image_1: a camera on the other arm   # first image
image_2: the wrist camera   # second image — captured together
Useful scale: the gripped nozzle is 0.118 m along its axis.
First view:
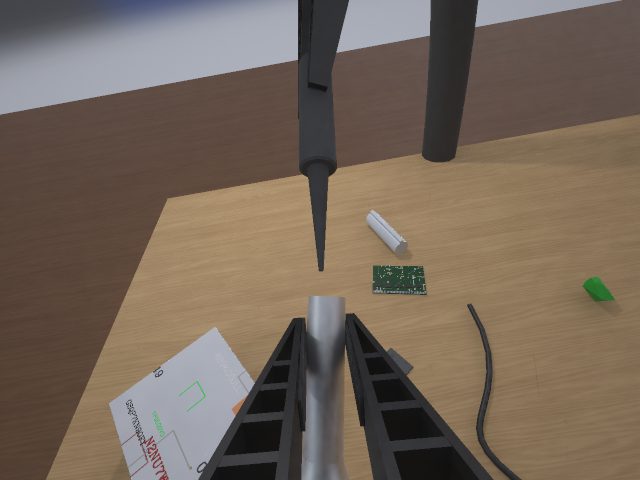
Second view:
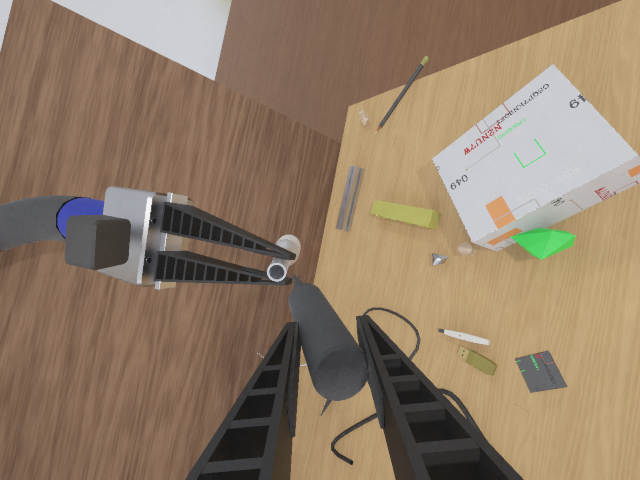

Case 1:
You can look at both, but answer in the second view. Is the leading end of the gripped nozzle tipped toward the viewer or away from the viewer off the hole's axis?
Away
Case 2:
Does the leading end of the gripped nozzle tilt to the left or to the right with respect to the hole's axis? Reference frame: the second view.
Left
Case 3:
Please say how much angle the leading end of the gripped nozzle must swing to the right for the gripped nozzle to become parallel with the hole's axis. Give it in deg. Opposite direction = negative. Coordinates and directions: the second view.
9
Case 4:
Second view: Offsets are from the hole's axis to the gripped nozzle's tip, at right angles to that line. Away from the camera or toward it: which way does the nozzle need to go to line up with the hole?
away
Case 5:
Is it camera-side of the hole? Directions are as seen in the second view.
Yes.
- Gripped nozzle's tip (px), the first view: (321, 270)
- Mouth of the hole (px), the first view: (326, 297)
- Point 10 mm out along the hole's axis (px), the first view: (327, 269)
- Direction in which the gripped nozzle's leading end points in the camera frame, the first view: [0.03, 0.92, -0.38]
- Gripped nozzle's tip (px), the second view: (294, 276)
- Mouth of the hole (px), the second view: (276, 272)
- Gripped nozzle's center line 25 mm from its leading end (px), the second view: (299, 286)
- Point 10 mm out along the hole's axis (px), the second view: (274, 276)
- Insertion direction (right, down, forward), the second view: [-0.02, -0.16, 0.99]
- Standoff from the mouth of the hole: 10.8 mm
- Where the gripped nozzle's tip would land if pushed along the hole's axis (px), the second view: (295, 271)
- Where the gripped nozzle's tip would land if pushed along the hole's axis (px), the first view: (320, 297)
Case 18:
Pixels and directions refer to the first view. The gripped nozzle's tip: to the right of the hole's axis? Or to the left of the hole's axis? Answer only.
Left
